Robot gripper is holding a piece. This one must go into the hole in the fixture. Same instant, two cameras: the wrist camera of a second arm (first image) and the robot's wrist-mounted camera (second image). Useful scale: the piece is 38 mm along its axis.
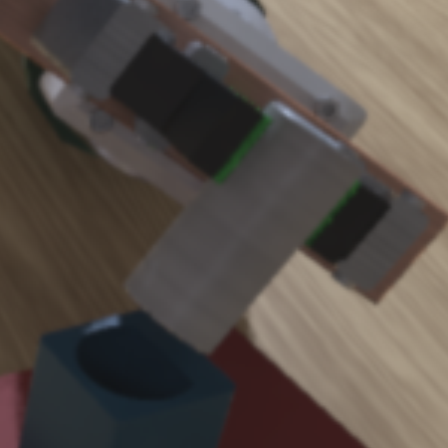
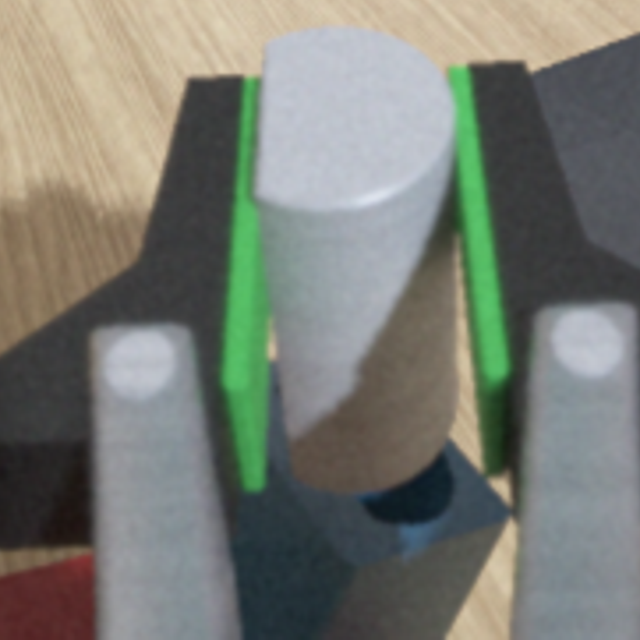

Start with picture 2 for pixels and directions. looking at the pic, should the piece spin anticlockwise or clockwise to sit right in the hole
anticlockwise
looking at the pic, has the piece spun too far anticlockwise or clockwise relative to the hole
clockwise
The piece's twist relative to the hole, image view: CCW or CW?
CW
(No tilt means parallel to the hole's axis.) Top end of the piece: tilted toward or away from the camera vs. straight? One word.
toward
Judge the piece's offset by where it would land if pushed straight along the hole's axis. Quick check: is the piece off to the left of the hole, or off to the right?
It's off to the left.
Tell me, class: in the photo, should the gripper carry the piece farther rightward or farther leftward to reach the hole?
It should carry it farther rightward.
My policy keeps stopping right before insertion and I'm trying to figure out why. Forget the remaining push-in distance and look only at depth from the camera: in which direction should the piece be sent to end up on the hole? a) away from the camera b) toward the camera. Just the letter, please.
a
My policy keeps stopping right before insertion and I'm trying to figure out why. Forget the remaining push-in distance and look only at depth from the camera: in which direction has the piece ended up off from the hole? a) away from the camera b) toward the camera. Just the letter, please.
b
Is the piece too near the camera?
Yes
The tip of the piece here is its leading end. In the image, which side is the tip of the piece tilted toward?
Right
